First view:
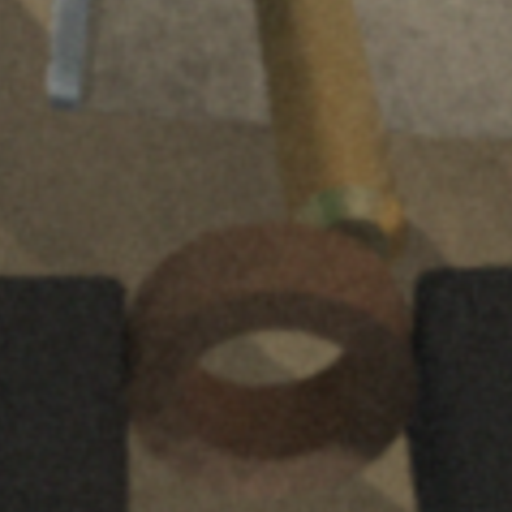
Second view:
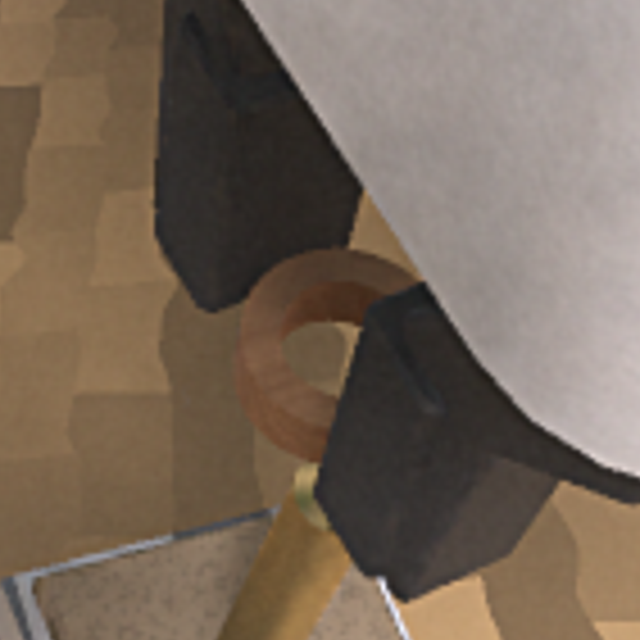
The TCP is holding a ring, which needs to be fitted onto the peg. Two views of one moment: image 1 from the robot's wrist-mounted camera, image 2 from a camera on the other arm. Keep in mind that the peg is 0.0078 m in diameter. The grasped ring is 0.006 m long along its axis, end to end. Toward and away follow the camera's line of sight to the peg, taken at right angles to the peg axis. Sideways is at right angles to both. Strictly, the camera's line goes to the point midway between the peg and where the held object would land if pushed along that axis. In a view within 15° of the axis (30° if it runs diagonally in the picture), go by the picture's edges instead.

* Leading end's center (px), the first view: x=266, y=322
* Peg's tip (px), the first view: x=351, y=249
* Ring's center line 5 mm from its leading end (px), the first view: x=271, y=385
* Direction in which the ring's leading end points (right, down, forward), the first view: [-0.05, -0.51, 0.86]
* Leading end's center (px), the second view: x=335, y=377
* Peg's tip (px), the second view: x=342, y=485
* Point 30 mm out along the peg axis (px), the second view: x=452, y=278
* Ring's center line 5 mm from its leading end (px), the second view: x=344, y=344
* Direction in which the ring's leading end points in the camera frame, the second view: [-0.13, 0.38, 0.92]
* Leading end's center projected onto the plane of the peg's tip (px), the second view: x=312, y=424
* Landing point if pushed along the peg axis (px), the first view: x=257, y=246
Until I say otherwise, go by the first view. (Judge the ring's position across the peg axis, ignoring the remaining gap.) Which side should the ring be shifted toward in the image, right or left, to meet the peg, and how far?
Right, 6.0 mm
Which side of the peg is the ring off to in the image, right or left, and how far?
Left, 6.0 mm
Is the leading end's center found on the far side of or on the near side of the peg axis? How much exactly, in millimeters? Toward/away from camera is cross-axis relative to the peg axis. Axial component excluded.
Near side, 1.4 mm
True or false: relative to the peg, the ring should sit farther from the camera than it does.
True
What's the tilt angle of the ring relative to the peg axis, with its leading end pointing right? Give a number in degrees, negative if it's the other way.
2
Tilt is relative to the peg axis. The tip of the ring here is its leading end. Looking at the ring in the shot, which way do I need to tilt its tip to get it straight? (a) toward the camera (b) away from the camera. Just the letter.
b
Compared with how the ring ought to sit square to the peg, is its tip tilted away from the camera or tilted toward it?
Toward it
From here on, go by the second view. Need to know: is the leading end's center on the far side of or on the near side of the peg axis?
Far side
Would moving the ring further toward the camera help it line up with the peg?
Yes
